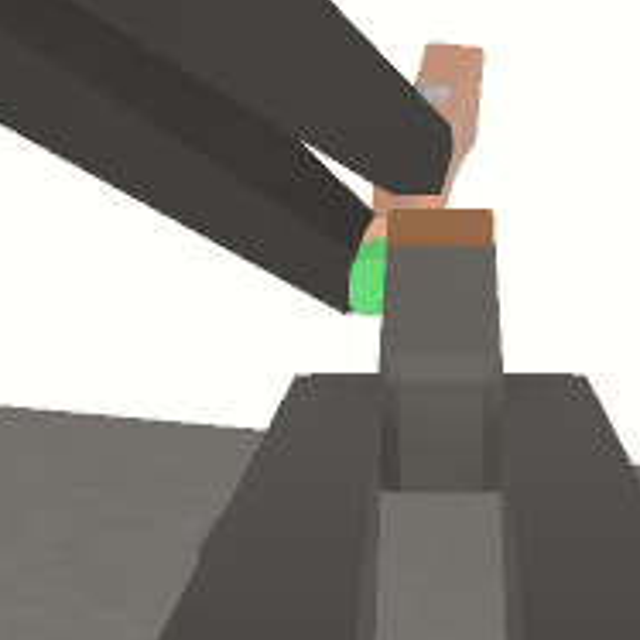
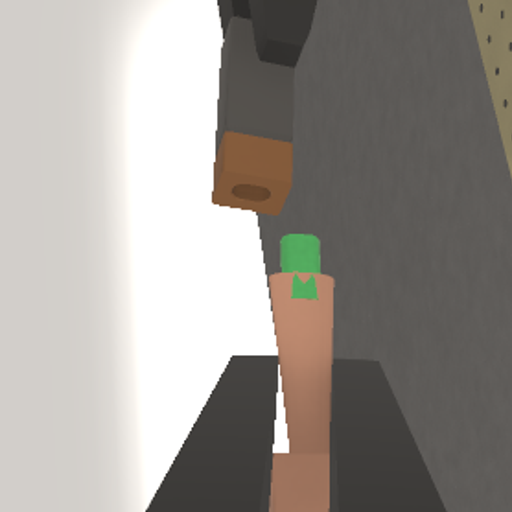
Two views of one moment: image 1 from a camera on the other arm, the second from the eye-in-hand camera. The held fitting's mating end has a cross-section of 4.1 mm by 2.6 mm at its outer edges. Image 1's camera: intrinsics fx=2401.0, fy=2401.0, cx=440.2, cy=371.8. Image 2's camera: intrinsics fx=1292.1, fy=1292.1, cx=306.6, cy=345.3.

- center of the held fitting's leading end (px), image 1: (369, 287)
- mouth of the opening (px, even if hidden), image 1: (440, 269)
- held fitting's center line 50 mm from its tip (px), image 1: (439, 121)
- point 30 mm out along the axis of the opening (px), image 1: (440, 123)
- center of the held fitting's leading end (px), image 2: (299, 240)
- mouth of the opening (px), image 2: (251, 193)
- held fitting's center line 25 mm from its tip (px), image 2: (310, 464)
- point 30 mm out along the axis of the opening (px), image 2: (241, 435)
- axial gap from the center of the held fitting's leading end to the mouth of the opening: 9 mm
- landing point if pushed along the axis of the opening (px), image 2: (300, 175)
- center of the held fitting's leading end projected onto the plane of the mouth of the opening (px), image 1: (365, 336)

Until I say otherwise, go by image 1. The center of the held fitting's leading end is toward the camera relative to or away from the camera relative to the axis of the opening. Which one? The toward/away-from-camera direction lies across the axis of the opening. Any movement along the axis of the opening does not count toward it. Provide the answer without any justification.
away

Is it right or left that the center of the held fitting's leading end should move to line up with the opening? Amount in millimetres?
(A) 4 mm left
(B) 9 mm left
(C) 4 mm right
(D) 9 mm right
C

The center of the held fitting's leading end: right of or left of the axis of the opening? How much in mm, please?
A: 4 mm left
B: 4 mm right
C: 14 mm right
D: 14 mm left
A

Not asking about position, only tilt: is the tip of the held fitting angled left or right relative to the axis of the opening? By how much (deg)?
left, 5°

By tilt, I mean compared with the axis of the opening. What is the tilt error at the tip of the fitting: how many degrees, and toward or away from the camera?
4° toward the camera
